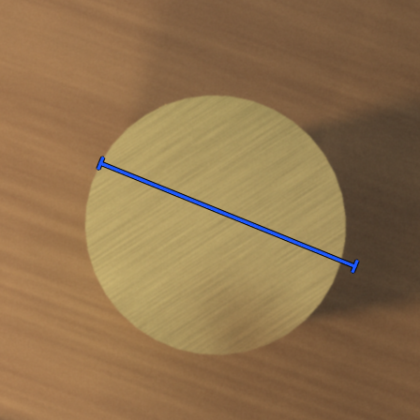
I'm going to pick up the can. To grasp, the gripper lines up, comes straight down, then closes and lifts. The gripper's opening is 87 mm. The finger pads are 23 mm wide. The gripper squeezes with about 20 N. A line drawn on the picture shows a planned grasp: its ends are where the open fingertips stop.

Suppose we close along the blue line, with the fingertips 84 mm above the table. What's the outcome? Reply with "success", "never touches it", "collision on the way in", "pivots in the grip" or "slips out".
success
